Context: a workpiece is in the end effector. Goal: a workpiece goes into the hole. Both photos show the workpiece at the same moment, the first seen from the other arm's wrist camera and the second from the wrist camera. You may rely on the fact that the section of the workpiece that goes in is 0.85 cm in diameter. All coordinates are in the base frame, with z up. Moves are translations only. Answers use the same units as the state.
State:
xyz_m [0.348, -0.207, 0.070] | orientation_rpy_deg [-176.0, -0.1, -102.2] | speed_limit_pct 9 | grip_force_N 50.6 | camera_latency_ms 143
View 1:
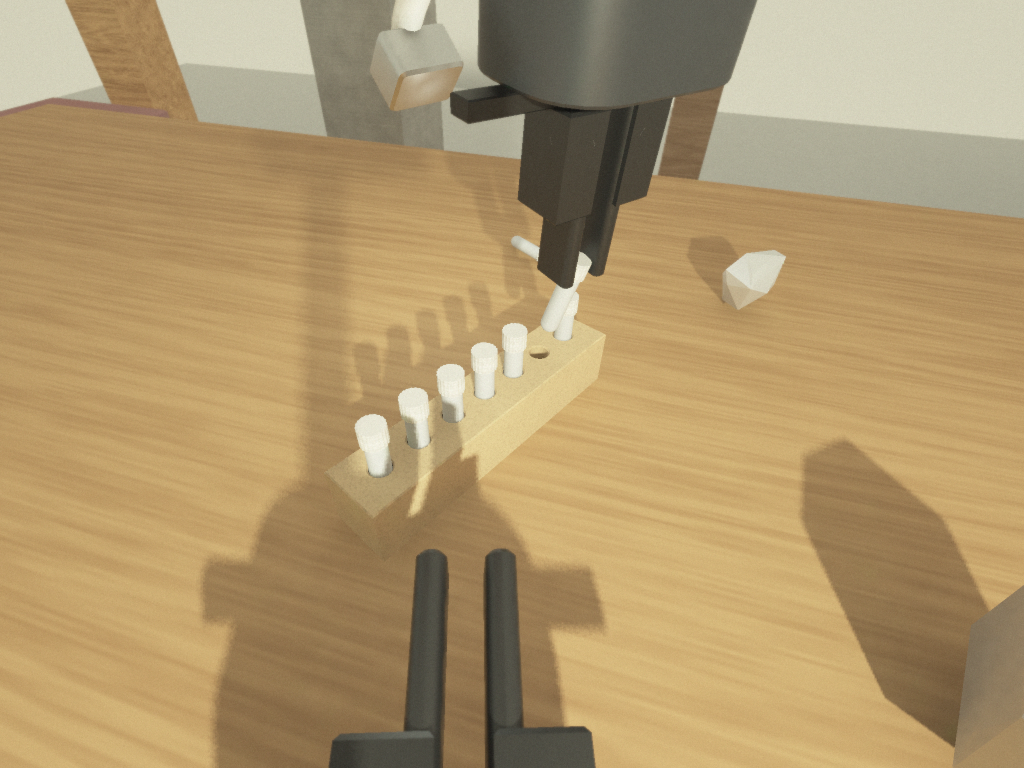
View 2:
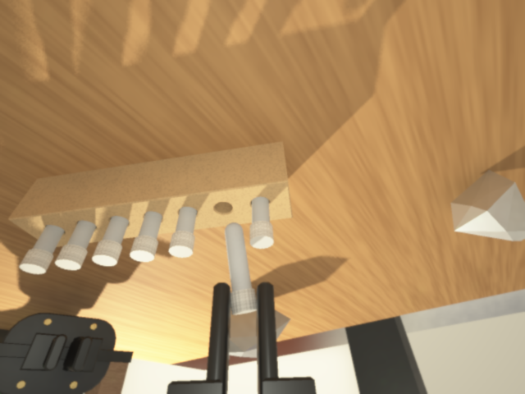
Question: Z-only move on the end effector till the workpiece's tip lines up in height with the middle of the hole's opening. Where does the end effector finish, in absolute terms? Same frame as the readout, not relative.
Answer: [0.348, -0.207, 0.060]
